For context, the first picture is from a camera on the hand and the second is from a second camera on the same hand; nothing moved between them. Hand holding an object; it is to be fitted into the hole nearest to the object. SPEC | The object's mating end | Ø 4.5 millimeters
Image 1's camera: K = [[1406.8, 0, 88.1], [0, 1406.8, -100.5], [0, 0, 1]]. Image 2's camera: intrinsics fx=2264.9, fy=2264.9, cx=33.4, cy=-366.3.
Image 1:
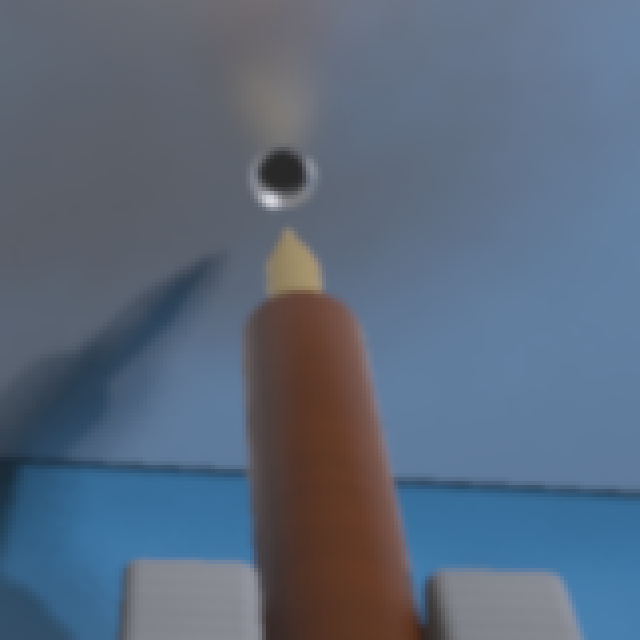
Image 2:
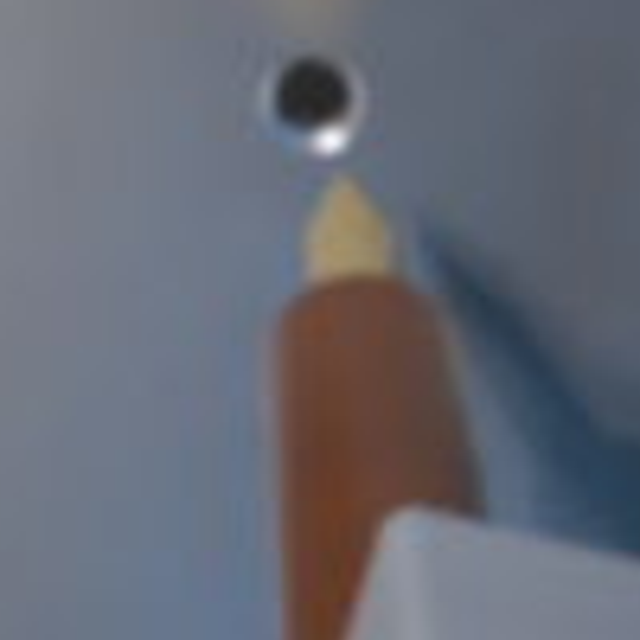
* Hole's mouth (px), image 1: (283, 177)
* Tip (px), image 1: (288, 232)
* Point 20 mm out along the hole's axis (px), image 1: (297, 285)
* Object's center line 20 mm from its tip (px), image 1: (304, 358)
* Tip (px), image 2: (341, 179)
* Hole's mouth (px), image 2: (312, 103)
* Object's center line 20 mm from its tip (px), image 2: (364, 382)
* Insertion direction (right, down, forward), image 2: [0.07, -0.26, 0.96]
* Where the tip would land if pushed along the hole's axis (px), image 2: (332, 109)
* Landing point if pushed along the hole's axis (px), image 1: (282, 189)
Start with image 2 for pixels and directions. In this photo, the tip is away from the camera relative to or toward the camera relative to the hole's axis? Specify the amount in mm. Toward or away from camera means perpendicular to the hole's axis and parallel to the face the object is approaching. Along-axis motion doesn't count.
0 mm
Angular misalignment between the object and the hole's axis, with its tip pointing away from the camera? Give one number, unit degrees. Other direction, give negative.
0.0
